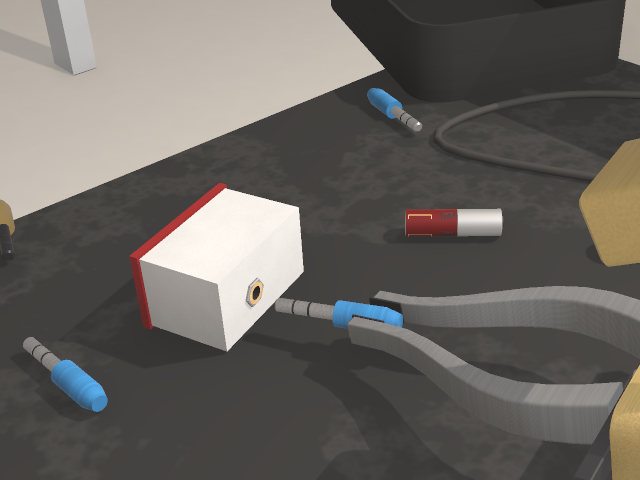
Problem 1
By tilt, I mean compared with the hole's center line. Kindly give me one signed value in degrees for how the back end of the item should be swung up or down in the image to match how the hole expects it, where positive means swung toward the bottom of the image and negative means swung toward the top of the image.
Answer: +8.0°
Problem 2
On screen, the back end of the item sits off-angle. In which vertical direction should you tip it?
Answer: Down
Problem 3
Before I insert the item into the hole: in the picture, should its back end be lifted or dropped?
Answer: Dropped
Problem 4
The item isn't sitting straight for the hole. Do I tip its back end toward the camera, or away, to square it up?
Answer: Toward
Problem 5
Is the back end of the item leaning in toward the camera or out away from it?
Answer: away
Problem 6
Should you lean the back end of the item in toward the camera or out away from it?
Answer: toward
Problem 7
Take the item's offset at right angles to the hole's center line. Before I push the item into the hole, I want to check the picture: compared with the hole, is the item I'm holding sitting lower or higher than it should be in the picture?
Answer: lower
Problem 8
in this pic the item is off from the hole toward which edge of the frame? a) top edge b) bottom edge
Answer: b
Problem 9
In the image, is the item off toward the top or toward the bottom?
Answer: Bottom
